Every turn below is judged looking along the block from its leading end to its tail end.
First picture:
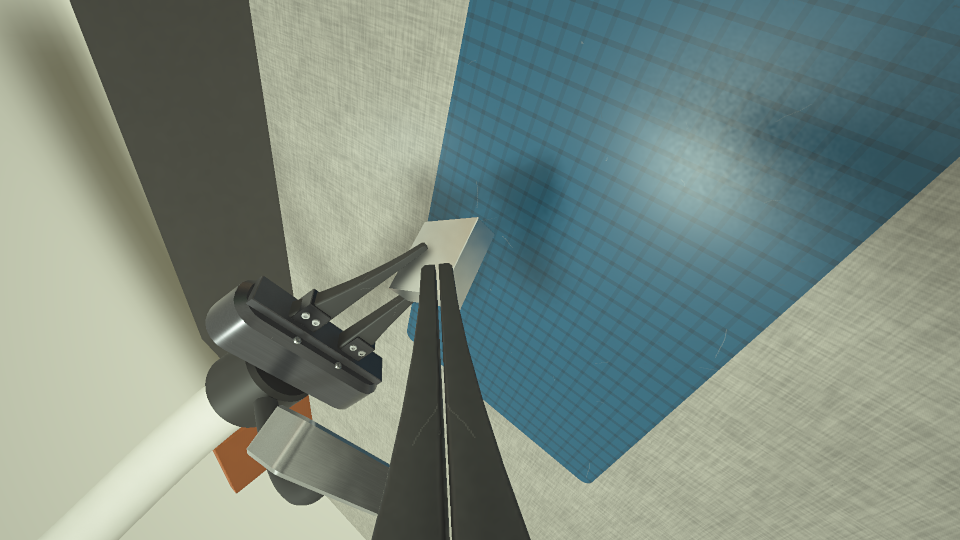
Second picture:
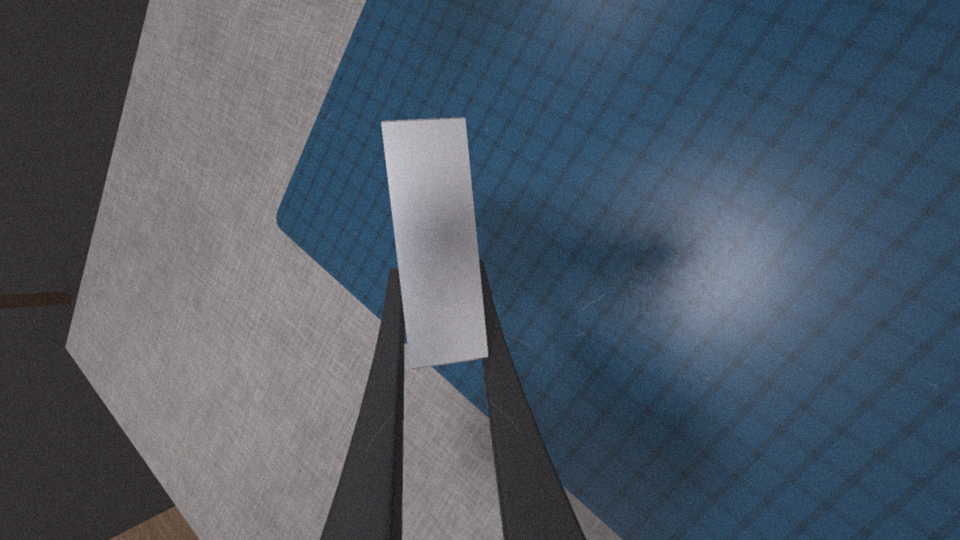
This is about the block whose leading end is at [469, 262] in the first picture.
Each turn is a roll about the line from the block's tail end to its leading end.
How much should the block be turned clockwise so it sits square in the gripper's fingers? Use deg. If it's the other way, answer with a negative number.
7

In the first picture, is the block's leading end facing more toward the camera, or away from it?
toward
